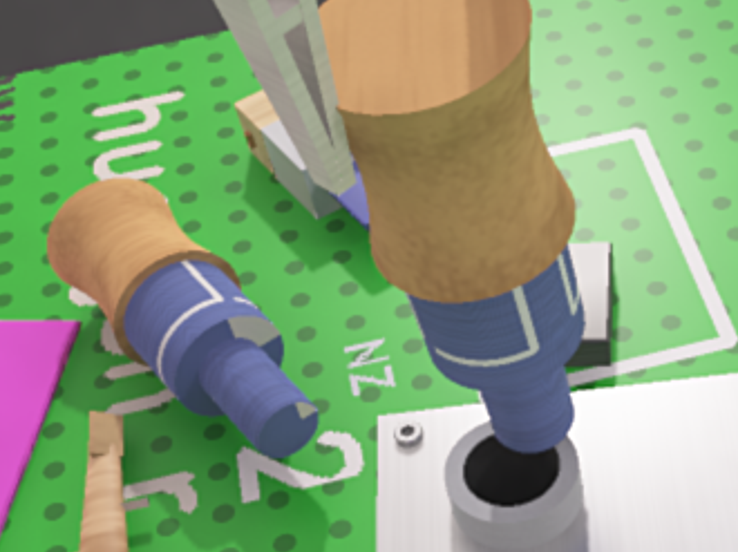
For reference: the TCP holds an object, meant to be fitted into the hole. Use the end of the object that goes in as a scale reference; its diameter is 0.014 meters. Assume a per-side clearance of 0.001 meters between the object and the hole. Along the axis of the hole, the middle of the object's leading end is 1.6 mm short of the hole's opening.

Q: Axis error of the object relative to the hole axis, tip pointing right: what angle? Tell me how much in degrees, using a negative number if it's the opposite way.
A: +4.8
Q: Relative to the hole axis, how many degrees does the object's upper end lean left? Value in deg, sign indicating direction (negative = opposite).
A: +4.8
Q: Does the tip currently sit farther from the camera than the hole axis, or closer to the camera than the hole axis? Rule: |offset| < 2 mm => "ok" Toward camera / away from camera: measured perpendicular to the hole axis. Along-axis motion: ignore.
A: Farther
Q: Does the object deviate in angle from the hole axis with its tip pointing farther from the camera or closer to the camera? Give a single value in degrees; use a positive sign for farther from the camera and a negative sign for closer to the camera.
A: +1.3
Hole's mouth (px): (511, 467)
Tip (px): (534, 420)
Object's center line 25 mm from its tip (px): (502, 319)
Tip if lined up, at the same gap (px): (510, 461)
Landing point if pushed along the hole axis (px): (535, 426)
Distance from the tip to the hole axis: 9 mm
